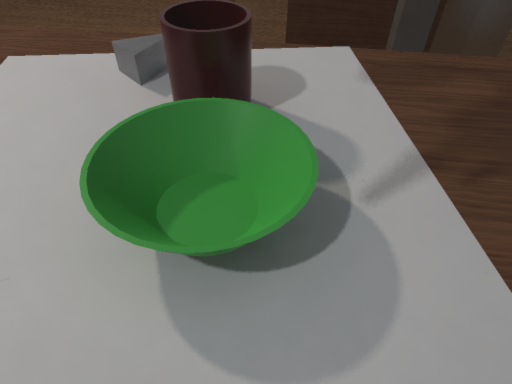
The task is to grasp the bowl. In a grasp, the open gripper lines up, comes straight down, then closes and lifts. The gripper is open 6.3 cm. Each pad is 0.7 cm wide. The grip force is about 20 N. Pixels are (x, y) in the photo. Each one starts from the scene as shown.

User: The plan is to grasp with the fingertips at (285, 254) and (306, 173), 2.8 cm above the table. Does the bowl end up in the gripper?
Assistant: No

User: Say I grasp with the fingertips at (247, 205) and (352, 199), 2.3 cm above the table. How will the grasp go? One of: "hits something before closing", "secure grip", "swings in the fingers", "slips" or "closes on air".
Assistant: swings in the fingers
